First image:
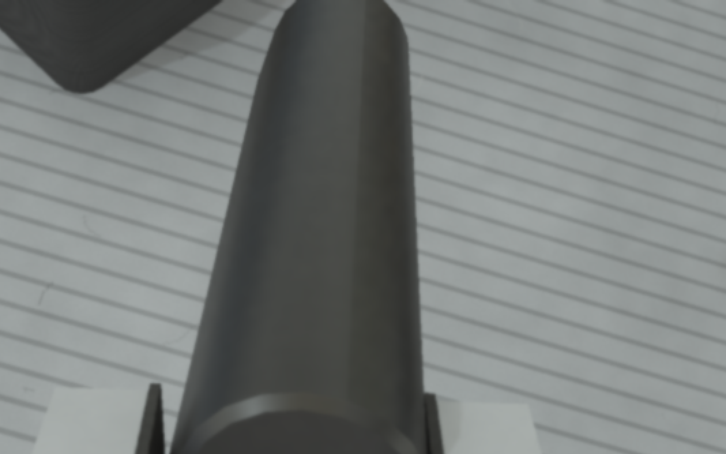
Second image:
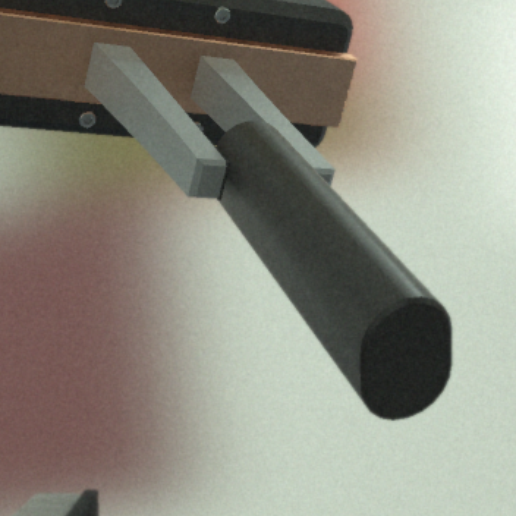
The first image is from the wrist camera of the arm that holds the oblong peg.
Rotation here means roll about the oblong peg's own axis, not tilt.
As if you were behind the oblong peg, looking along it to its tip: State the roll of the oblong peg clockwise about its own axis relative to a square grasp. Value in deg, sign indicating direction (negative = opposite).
18

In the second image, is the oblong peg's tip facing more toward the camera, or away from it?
toward

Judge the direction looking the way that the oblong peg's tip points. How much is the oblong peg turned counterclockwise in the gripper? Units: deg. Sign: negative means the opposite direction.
-18
